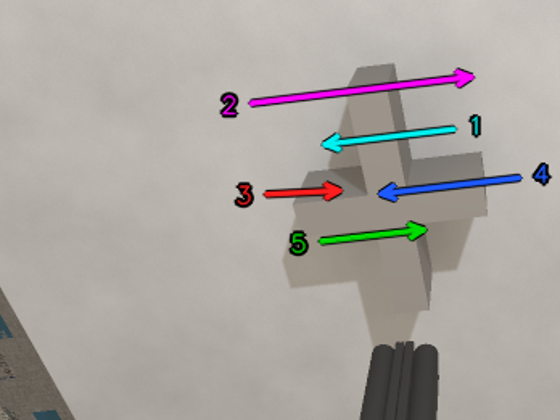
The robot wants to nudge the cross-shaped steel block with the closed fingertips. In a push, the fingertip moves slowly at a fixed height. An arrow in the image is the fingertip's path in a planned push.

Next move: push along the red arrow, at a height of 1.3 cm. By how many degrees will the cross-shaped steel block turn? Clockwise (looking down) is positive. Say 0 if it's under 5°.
0
